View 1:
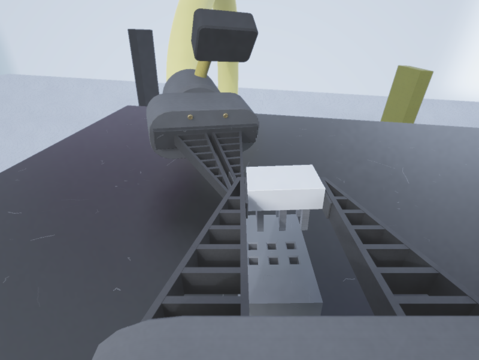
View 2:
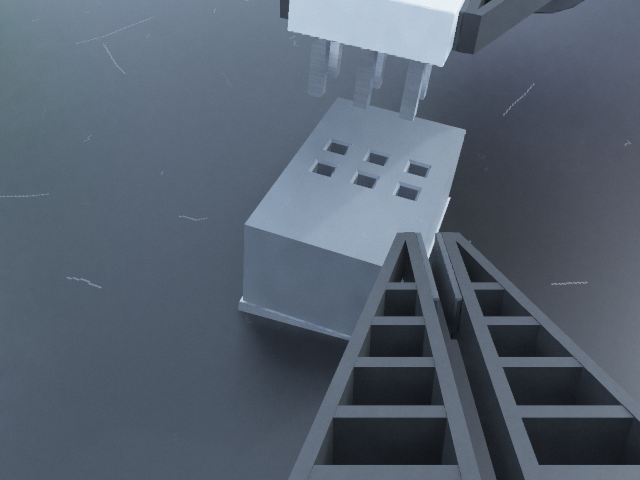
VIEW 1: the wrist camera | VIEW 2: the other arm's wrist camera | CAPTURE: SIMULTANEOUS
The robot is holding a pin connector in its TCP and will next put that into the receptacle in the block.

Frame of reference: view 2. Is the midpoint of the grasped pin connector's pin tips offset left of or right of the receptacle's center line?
left
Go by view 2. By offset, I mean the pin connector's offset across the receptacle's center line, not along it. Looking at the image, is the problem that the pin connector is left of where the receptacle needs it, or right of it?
It's left of it.
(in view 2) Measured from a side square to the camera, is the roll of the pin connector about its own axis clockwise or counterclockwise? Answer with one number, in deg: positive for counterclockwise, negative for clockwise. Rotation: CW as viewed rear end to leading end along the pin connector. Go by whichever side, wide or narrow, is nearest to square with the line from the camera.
-11.9
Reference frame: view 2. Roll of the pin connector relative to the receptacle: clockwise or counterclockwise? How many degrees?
counterclockwise, 0.6 deg
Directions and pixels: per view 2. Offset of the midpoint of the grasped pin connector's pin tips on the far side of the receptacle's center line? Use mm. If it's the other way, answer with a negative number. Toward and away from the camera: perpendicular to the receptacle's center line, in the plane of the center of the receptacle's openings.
-0.7
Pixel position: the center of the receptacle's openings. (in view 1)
[272, 252]
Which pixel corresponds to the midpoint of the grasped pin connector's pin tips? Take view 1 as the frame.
[280, 221]
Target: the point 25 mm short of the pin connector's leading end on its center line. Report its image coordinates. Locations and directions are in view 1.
[282, 184]
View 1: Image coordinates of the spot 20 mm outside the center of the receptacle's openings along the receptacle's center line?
[273, 227]
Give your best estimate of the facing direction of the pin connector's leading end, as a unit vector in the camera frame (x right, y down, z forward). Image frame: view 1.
[0.04, 0.87, 0.50]
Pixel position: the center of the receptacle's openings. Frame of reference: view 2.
[371, 168]
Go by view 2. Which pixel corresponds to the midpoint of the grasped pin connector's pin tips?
[367, 94]
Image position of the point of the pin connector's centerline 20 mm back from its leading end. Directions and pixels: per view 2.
[379, 19]
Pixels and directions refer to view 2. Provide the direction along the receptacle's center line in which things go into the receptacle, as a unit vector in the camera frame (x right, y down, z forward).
[-0.09, 0.76, 0.65]
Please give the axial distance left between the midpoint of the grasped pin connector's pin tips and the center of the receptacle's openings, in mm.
22.7 mm
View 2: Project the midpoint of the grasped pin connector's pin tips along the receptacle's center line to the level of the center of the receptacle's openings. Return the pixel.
[356, 167]
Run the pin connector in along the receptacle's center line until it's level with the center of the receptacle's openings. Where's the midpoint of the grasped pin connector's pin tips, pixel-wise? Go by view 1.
[278, 250]
